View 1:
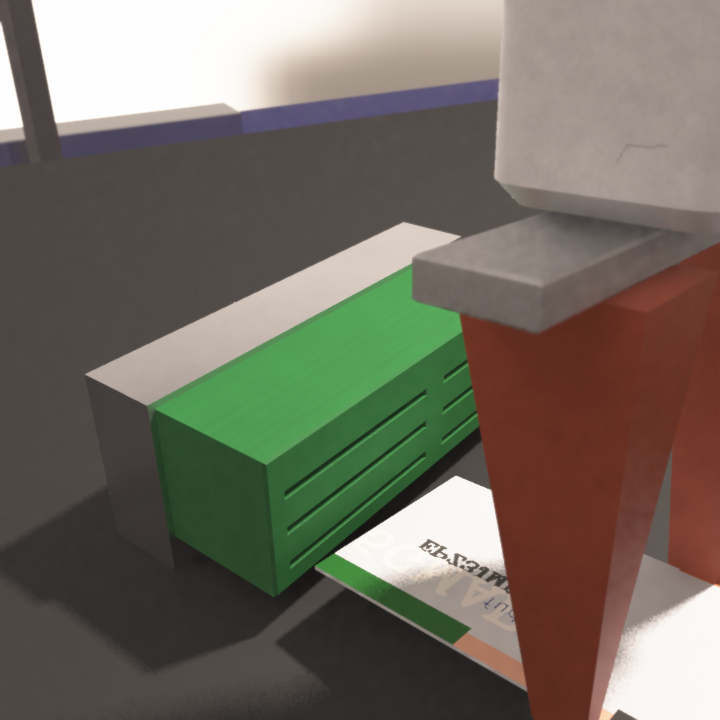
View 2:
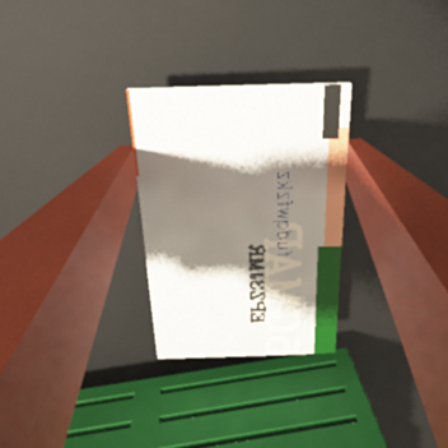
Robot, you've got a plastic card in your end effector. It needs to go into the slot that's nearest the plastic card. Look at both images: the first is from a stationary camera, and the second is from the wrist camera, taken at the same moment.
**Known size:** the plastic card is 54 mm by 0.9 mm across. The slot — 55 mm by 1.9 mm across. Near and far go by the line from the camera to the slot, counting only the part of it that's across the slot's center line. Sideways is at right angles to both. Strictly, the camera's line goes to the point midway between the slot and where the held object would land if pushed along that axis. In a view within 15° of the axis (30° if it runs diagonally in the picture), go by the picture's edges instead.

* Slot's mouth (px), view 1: (363, 504)
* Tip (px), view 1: (390, 518)
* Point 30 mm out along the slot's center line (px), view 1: (463, 554)
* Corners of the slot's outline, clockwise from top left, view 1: (291, 560), (424, 452), (424, 458), (292, 566)
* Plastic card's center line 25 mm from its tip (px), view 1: (472, 557)
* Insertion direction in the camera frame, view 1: [-0.78, -0.29, 0.55]
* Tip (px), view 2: (246, 355)
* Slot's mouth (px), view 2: (249, 377)
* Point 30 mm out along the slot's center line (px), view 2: (240, 296)
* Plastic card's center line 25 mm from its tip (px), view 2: (244, 289)
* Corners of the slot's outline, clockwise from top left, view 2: (162, 388), (333, 361), (335, 365), (162, 393)
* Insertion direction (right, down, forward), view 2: [0.09, 0.94, 0.32]
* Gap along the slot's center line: 8.4 mm
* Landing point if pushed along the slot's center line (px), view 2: (249, 376)
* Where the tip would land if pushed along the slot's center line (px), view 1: (364, 505)

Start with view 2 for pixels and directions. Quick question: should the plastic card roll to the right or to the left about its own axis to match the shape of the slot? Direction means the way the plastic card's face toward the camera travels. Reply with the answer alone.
Right

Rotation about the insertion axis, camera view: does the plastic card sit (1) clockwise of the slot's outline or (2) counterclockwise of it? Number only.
1

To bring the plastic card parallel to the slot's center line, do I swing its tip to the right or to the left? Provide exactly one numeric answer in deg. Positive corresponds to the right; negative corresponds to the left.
4

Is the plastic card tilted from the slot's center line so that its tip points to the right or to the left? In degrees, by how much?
4° left

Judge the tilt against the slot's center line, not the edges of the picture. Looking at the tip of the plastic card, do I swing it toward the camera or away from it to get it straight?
Toward

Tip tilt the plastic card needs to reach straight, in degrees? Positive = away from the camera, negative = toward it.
-4°
